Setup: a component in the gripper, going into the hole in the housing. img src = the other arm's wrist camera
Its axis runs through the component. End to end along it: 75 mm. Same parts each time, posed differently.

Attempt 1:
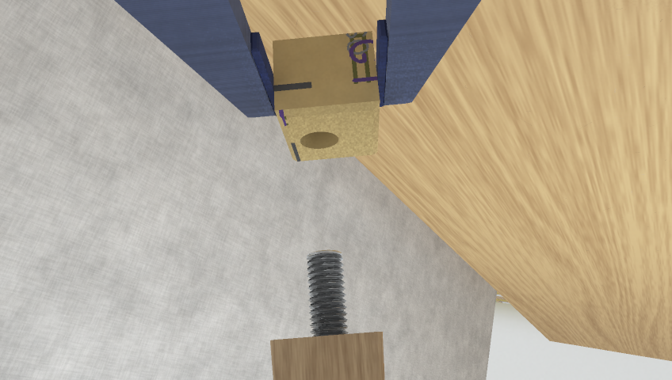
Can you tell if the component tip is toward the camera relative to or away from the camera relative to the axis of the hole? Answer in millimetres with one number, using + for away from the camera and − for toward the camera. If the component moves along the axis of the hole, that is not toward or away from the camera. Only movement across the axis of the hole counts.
-2
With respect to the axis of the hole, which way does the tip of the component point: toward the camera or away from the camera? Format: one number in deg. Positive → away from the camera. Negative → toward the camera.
+1.4
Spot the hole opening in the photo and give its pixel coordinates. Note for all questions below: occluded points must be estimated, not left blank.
[319, 140]

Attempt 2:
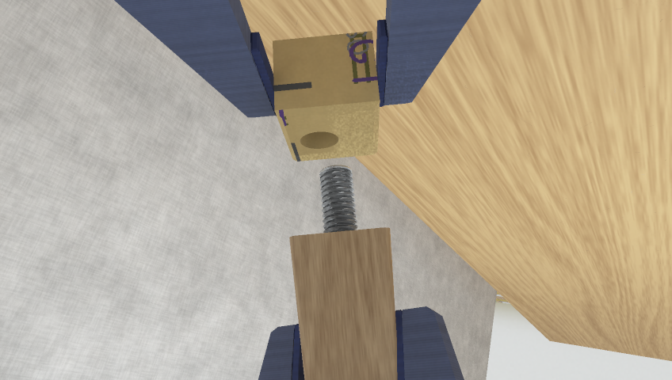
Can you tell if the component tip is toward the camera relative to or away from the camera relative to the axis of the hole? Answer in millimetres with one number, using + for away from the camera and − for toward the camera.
+2
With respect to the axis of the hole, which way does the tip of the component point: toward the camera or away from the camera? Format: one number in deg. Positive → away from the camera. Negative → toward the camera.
+0.4
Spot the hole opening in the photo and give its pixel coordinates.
[319, 140]

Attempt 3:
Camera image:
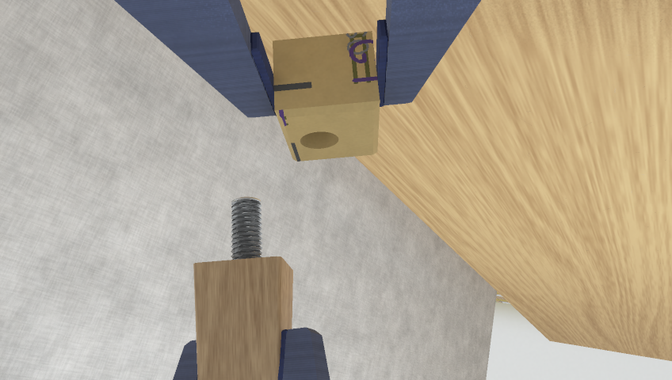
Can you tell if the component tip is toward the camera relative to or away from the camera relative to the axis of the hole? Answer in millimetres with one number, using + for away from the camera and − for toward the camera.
+18
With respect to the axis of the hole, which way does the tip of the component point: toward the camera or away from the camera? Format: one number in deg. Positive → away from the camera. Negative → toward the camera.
0.0
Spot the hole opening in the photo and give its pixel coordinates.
[319, 140]
